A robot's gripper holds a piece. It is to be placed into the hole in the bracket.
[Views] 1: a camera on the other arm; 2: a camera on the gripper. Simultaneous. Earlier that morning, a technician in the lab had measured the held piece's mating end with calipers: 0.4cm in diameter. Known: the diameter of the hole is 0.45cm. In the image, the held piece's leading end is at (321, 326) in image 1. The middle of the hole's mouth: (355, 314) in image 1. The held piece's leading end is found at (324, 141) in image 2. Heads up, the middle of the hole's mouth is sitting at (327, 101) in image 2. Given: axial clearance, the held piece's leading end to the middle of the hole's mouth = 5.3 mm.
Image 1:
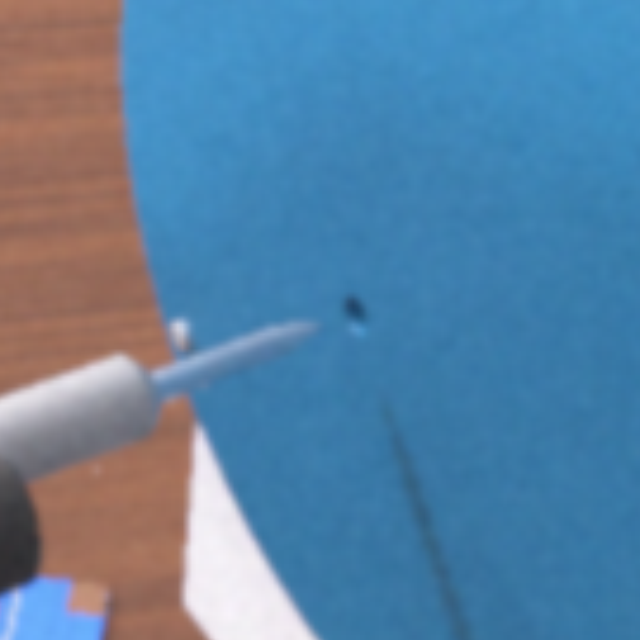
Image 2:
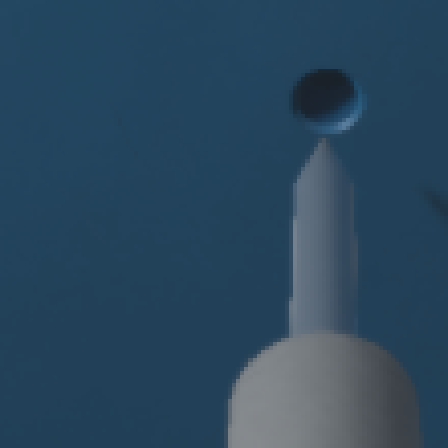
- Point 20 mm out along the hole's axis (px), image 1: (226, 362)
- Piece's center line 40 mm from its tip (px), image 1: (50, 427)
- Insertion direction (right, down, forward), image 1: [0.85, -0.34, 0.40]
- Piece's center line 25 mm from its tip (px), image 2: (324, 374)
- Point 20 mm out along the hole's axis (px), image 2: (326, 267)
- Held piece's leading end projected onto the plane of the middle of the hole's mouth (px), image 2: (324, 101)
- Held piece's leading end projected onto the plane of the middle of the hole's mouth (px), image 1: (354, 314)
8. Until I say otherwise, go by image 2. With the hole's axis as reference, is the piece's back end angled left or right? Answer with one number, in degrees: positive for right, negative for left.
0
